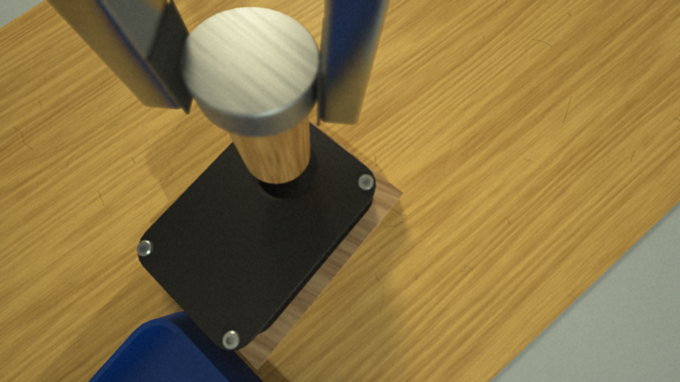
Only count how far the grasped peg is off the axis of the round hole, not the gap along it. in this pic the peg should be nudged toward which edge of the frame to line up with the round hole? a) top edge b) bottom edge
b
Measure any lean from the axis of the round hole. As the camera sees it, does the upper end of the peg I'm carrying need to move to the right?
No
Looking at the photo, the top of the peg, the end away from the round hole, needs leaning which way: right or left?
left
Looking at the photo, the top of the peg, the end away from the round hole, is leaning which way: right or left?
right
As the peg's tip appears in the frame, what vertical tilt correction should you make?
Tip tilted up
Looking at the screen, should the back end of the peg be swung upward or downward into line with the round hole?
downward
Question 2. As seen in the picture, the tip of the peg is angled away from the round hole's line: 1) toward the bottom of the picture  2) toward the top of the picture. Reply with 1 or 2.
1
